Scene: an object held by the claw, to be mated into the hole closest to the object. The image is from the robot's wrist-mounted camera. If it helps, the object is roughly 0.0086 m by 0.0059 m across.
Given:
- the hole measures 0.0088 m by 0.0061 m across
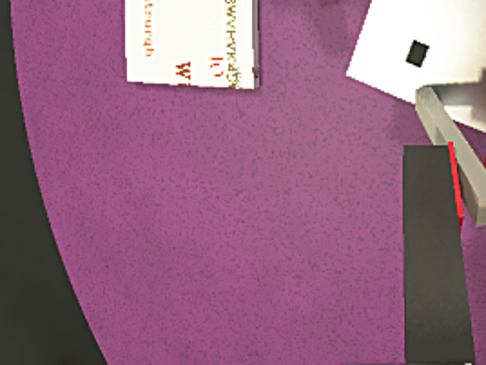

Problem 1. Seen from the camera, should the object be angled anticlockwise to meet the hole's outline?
No

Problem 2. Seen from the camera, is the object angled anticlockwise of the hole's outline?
Yes

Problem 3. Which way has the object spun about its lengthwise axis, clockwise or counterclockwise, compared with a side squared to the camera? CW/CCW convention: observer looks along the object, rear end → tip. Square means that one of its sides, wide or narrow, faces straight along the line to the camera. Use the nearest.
Clockwise

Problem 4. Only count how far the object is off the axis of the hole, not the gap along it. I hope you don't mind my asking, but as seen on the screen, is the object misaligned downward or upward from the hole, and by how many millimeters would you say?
Downward, 15.9 mm

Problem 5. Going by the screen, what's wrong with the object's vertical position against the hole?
It's low

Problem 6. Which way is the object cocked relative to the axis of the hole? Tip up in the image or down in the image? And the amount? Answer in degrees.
Up, 6°

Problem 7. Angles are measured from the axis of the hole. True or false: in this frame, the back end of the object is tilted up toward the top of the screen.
False

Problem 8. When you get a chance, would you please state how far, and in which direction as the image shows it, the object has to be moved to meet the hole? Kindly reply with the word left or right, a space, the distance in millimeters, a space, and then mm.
left 2.8 mm

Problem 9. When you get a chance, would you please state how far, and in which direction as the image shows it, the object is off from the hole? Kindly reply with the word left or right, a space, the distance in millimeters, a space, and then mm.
right 2.8 mm

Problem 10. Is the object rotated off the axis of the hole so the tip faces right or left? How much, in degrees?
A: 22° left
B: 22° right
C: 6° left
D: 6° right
A

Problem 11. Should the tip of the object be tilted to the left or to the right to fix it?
The tip should be tilted to the right.
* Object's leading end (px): (422, 98)
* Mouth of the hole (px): (416, 54)
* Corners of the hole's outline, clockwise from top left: (413, 40), (428, 46), (420, 68), (405, 61)
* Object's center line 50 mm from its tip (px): (464, 168)
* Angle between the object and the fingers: 16°
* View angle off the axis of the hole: 15°

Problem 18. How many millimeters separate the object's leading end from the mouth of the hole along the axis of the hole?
Hard to tell when looking along the axis: about 0 to 15 mm. A look from the side would settle it.
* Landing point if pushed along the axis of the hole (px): (424, 96)
